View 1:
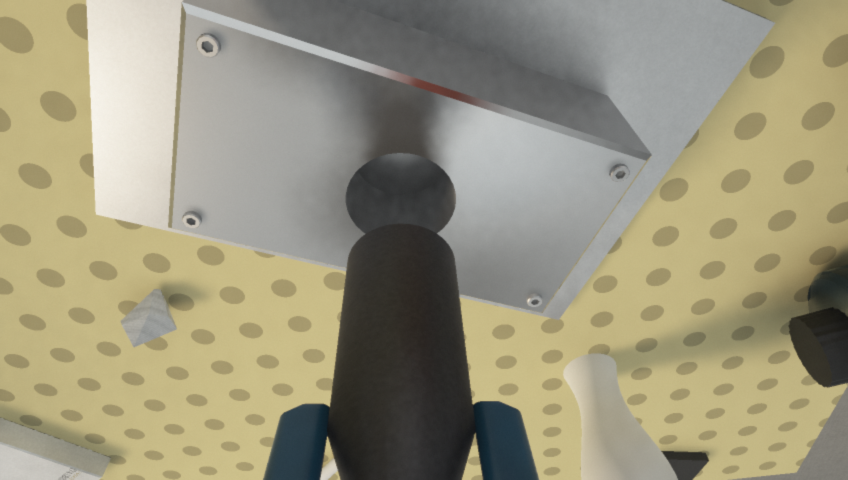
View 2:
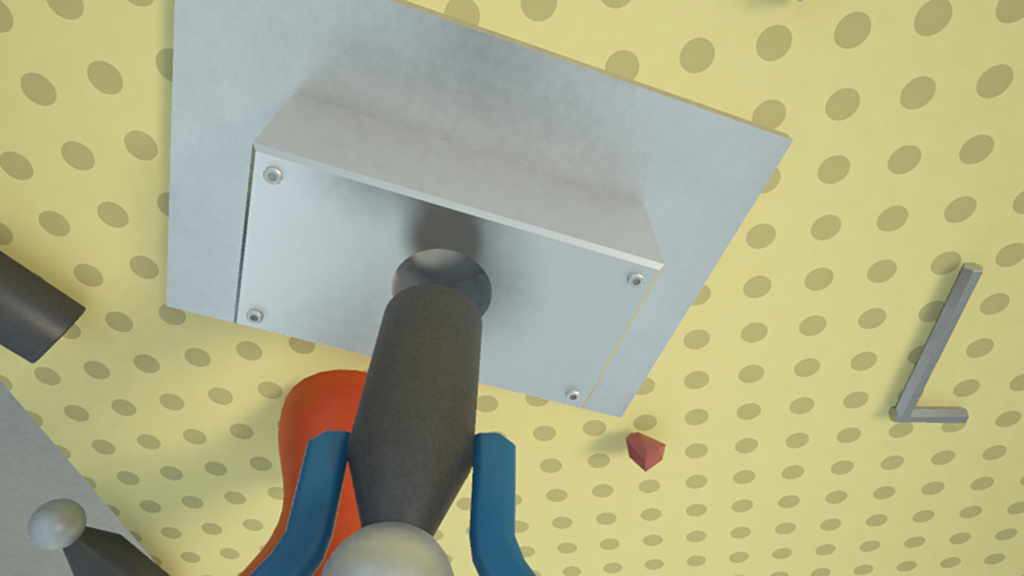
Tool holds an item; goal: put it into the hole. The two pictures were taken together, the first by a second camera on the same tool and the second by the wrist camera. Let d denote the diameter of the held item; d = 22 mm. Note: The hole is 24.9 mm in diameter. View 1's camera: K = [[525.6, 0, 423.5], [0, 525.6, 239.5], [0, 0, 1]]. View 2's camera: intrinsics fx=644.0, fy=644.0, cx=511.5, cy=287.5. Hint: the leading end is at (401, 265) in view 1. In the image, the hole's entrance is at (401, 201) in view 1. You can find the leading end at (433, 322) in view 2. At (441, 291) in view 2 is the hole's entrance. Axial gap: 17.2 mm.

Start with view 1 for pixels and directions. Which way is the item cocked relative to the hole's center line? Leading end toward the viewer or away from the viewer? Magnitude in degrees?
0 degrees
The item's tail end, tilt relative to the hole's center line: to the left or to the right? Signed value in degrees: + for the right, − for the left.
0
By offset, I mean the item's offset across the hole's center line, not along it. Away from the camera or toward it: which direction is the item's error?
Away from the camera.
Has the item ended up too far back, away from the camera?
Yes
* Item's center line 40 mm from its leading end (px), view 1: (401, 447)
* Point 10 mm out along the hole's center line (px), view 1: (401, 228)
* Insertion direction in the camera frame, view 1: [-0.03, -0.62, 0.78]
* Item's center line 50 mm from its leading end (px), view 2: (399, 519)
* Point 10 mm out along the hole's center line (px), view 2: (437, 316)
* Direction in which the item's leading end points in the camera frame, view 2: [0.01, -0.58, 0.82]
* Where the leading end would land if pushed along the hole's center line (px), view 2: (440, 278)
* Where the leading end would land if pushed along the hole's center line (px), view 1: (401, 215)
